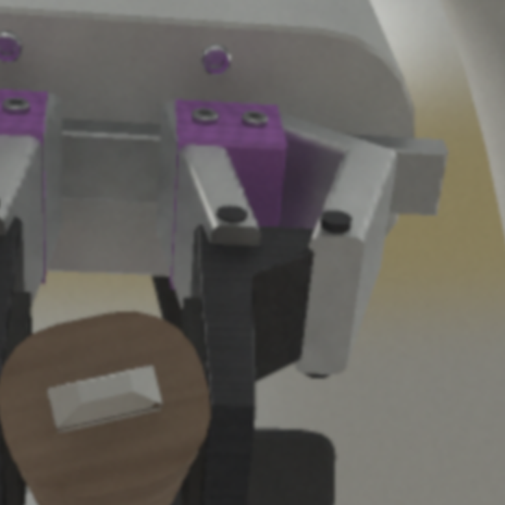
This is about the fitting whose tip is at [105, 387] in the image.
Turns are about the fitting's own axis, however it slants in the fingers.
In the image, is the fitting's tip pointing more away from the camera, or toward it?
Toward
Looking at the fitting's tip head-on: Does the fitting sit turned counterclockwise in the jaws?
Yes
